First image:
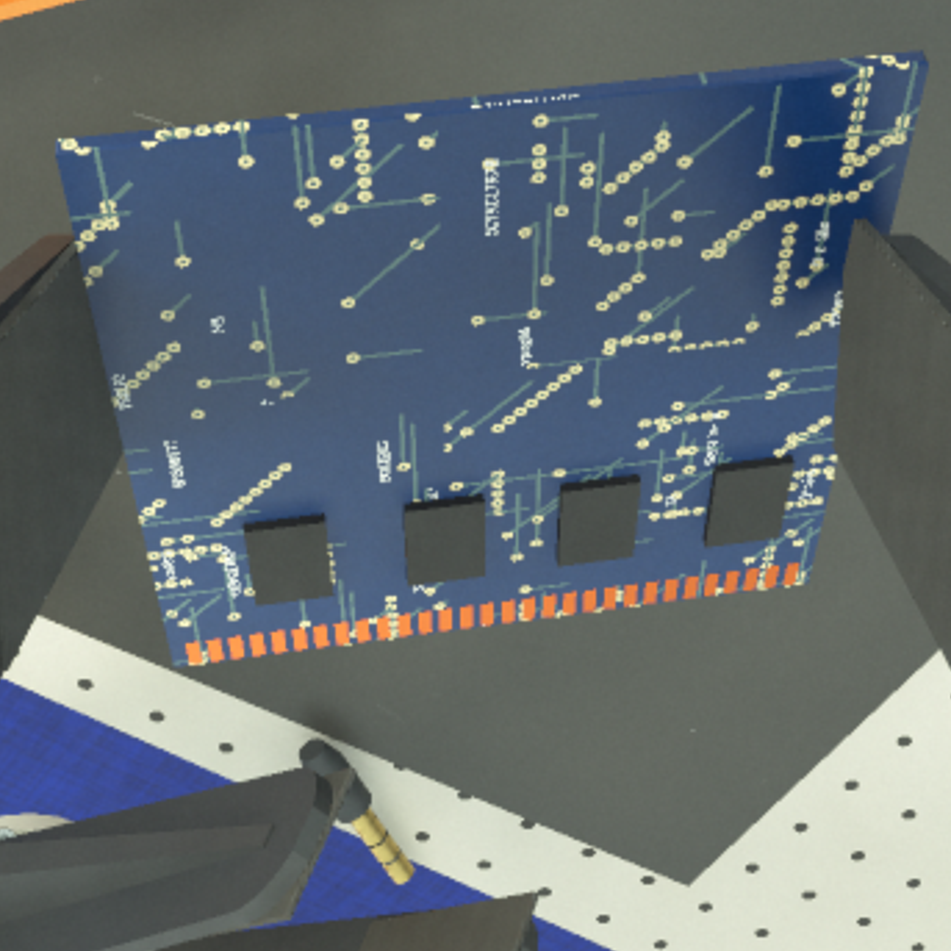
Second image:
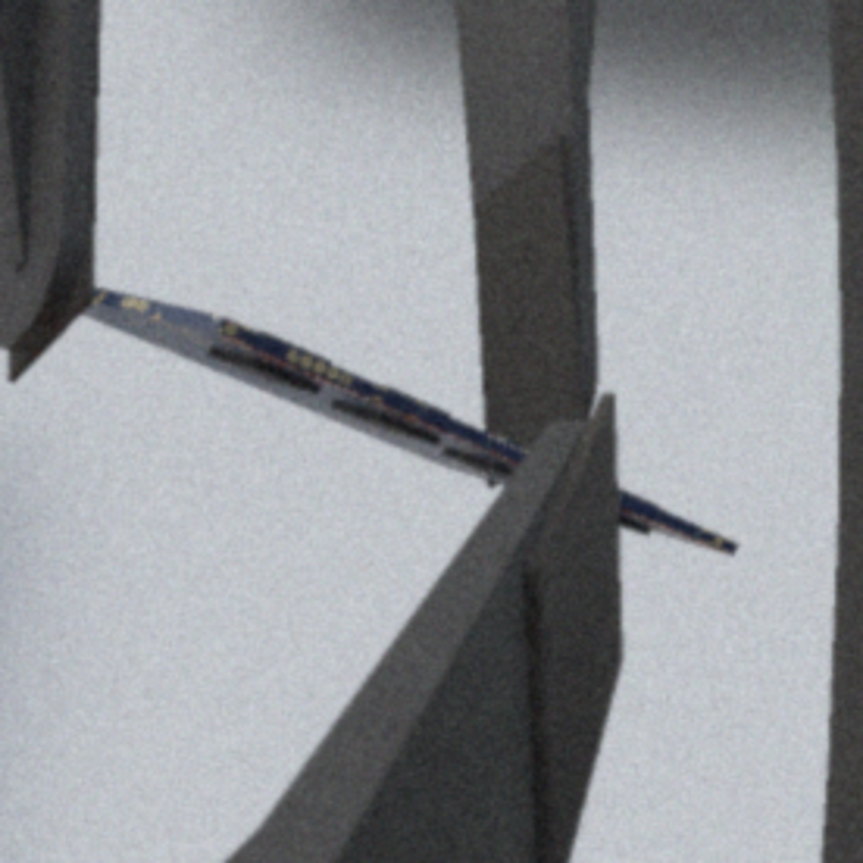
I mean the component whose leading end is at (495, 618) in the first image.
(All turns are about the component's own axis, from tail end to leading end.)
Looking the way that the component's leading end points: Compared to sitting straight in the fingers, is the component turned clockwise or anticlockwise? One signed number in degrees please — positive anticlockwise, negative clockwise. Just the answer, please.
9
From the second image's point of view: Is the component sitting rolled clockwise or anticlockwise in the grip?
clockwise
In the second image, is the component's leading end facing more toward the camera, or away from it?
toward
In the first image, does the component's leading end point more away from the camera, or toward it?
away
